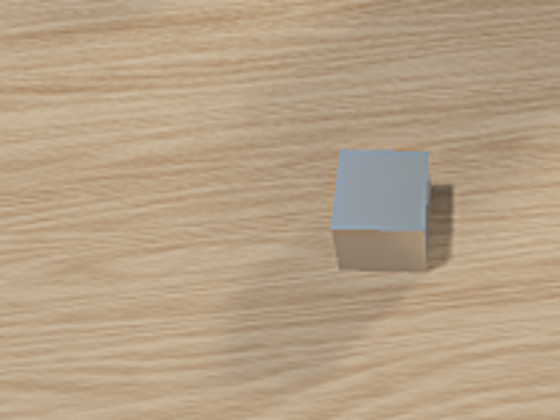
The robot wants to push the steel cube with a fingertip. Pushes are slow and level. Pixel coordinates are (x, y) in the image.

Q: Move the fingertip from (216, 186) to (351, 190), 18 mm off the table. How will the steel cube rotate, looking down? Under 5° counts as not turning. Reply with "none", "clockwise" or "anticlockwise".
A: clockwise
